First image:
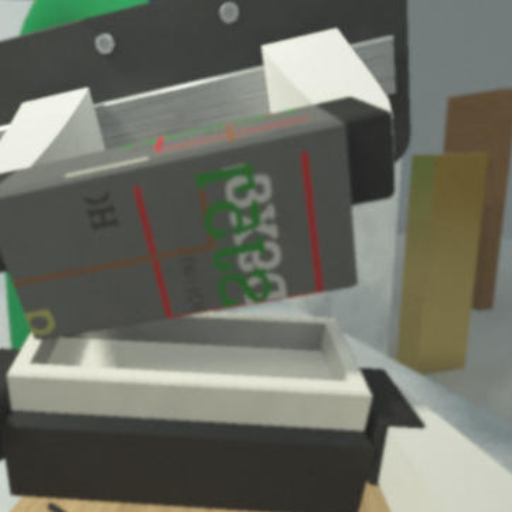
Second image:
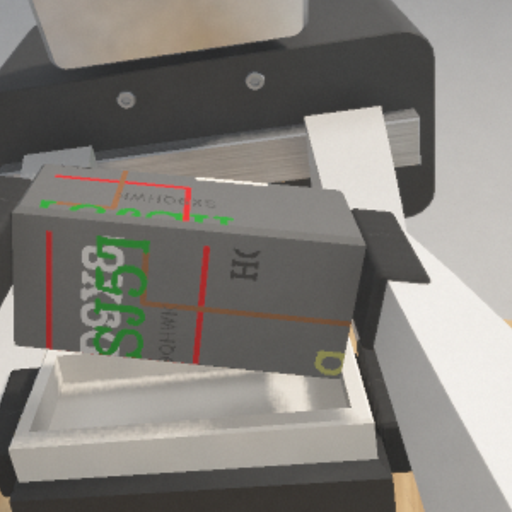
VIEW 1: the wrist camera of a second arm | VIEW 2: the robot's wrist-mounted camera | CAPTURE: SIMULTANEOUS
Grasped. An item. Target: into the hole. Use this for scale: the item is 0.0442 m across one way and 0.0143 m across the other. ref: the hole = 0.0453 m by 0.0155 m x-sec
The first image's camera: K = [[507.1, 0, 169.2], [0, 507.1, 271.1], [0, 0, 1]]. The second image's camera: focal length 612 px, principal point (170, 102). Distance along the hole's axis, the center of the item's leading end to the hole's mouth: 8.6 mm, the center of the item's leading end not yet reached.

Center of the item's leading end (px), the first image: (190, 293)
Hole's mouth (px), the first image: (188, 342)
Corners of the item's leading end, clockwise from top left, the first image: (63, 297), (327, 249), (351, 287), (42, 340)
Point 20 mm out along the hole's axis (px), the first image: (194, 219)
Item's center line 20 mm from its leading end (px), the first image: (160, 160)
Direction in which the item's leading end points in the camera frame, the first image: [0.22, 0.89, 0.40]
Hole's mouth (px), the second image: (187, 378)
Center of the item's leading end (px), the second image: (178, 330)
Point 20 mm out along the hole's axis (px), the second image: (163, 264)
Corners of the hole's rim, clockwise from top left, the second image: (56, 355), (331, 330), (351, 407), (28, 432)
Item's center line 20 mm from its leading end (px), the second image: (188, 209)
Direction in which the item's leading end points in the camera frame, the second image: [-0.07, 0.95, 0.32]
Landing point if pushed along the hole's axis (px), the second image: (187, 378)
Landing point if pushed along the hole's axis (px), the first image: (188, 342)

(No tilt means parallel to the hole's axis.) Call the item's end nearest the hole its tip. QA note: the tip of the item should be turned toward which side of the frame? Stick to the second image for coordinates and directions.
Right

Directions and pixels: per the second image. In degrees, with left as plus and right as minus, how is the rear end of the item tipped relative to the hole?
-13.6°
